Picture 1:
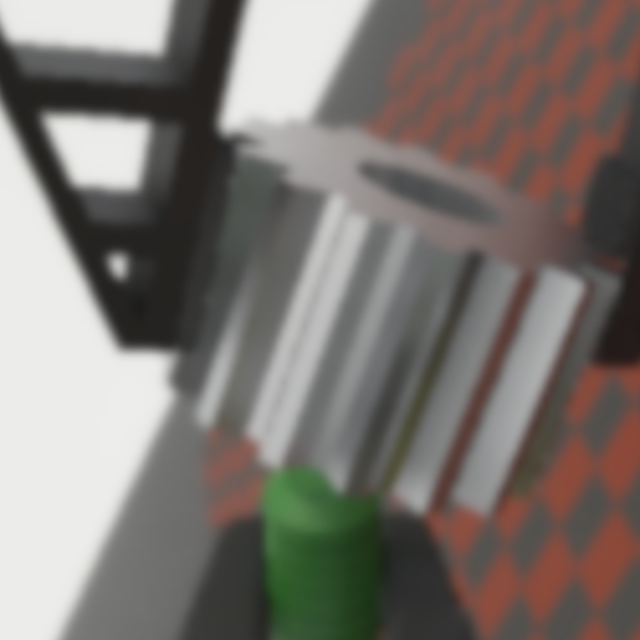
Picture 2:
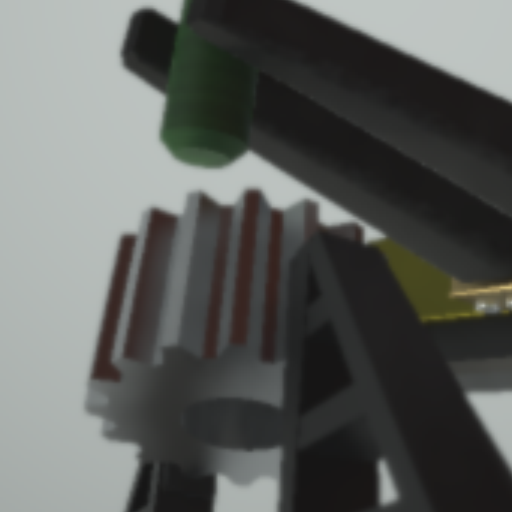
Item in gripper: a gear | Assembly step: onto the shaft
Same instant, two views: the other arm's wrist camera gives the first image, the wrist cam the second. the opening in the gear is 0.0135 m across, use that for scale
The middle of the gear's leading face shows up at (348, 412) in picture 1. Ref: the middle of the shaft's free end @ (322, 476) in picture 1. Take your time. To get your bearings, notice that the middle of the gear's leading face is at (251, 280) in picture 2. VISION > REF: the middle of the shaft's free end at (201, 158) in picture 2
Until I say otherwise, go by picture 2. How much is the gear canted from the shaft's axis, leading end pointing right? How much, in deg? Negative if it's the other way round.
0
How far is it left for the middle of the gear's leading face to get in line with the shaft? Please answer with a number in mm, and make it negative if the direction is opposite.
8.4
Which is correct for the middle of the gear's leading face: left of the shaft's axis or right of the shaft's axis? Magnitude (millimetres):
8.4 mm right
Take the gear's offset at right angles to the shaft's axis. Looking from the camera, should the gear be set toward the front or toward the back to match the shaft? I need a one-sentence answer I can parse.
It should be set toward the front.
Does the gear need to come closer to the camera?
Yes.
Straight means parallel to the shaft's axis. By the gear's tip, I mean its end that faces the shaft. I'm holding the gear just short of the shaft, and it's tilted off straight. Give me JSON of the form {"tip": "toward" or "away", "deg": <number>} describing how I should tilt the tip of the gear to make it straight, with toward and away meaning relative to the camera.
{"tip": "toward", "deg": 26}
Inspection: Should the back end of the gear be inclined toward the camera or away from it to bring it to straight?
The back end should be inclined 26° away from the camera.
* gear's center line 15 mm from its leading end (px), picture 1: (405, 258)
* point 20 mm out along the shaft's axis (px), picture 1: (318, 308)
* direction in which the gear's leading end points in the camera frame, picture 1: [-0.33, 0.87, 0.36]
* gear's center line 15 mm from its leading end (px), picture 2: (243, 380)
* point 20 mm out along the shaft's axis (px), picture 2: (181, 309)
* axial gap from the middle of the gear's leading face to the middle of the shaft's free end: 14.6 mm
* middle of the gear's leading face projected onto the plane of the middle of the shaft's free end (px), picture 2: (263, 174)
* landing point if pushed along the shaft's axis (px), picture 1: (349, 535)
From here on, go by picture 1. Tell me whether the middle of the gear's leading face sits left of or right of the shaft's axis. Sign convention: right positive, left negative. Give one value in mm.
2.5
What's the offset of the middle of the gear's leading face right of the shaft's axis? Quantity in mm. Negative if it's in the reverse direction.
2.5
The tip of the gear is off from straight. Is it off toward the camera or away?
toward
